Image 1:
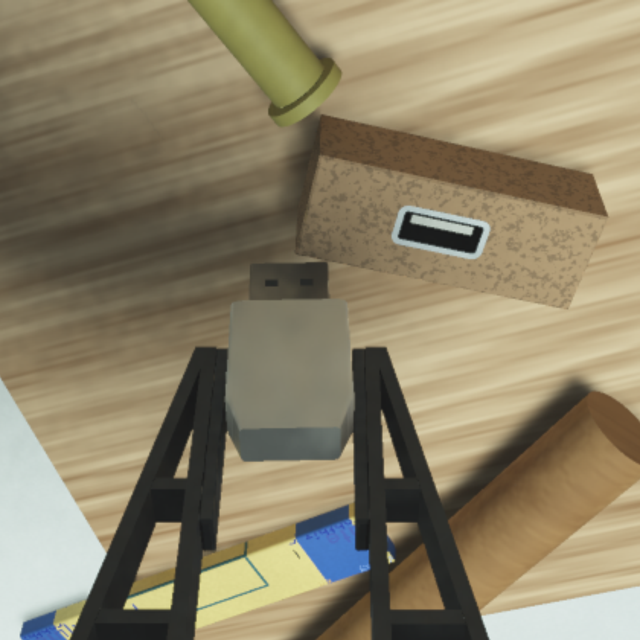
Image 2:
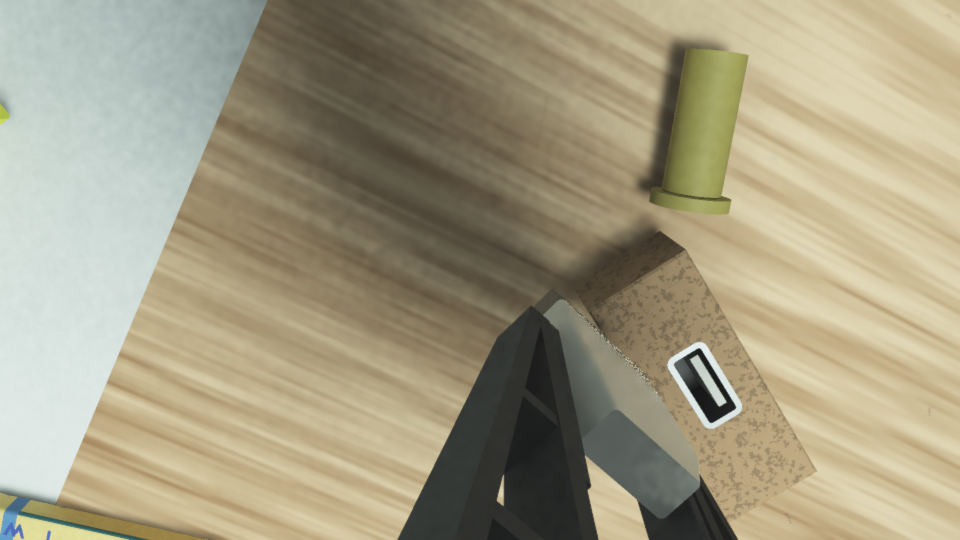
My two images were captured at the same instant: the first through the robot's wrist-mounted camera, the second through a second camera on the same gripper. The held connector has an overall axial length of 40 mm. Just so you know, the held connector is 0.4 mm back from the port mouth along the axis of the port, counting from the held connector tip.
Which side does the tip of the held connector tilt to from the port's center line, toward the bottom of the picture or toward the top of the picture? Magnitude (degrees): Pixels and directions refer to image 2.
2 deg up

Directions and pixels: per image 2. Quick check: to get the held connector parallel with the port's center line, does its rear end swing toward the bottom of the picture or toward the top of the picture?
up

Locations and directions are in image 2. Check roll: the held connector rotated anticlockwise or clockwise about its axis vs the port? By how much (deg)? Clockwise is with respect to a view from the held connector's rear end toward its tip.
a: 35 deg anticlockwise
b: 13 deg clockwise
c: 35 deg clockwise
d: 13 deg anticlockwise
d

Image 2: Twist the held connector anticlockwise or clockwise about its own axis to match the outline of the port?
clockwise

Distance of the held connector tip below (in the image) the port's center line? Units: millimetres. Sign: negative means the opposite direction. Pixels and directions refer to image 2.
-11

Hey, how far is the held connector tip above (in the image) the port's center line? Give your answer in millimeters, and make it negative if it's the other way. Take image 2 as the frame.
11

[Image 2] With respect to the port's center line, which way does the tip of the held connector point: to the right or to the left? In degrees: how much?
1 deg left

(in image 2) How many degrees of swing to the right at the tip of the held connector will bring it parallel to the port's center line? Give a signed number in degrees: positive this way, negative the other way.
1

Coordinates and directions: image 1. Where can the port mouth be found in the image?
(440, 232)

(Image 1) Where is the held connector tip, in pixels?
(289, 274)

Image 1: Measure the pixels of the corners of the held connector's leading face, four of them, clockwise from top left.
(250, 262), (327, 261), (327, 285), (251, 286)

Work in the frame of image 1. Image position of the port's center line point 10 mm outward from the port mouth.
(445, 267)

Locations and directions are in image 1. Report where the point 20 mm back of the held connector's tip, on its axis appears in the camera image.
(289, 351)

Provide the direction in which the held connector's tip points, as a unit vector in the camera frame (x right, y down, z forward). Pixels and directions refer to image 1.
[-0.02, -0.65, 0.76]

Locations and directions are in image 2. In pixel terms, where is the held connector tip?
(569, 323)

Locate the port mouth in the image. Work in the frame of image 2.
(705, 386)

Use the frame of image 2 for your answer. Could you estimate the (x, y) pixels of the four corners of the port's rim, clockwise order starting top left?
(672, 363), (699, 346), (737, 408), (710, 424)

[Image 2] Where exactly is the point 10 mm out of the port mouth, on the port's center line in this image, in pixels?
(728, 414)

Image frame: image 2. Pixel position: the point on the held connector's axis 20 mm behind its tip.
(597, 380)

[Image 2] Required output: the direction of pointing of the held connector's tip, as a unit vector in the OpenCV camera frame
[-0.06, -0.29, 0.96]

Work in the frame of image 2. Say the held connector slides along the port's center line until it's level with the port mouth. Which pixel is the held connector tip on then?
(569, 322)

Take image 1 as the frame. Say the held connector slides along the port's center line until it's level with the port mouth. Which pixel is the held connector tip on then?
(289, 272)
